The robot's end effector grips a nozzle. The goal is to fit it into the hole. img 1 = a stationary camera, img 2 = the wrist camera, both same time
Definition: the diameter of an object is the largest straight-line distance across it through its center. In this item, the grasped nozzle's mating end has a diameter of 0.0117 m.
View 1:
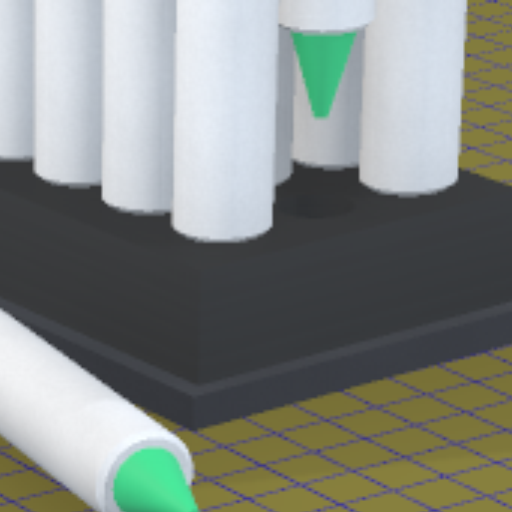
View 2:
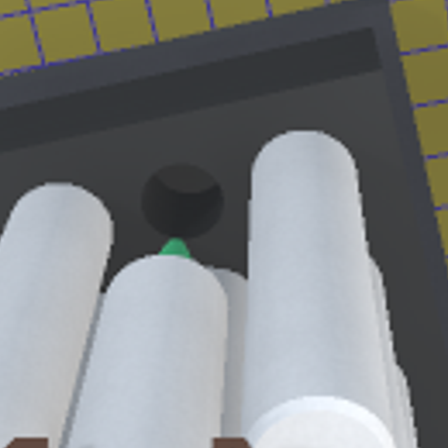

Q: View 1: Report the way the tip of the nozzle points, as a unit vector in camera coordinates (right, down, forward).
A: [0.06, 0.88, 0.46]
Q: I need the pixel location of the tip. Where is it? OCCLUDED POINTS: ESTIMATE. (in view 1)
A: [320, 116]
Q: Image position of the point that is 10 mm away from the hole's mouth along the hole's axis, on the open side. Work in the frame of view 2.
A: [177, 233]
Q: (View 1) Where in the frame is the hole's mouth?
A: [316, 205]
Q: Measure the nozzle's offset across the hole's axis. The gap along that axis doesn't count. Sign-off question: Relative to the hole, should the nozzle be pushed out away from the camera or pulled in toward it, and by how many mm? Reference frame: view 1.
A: Out away from the camera, 1.2 mm
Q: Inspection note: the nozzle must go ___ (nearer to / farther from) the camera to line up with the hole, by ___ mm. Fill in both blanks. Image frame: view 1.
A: Farther from, 1.2 mm
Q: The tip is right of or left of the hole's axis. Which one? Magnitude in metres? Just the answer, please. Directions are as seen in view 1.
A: right, 0.0002 m
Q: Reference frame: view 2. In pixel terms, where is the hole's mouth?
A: [182, 201]
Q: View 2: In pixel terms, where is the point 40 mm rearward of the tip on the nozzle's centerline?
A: [148, 423]
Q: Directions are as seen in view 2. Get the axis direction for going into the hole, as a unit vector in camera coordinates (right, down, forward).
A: [0.00, -0.26, 0.97]
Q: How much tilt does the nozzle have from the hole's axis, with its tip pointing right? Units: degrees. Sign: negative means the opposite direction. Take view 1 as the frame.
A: 0
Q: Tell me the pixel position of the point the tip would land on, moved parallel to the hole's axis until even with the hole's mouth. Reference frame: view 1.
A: [317, 208]
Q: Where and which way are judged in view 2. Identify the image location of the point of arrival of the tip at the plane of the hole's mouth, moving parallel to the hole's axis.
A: [184, 195]
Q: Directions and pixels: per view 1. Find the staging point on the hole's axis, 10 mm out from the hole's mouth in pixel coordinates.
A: [318, 148]
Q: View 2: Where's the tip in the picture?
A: [176, 246]
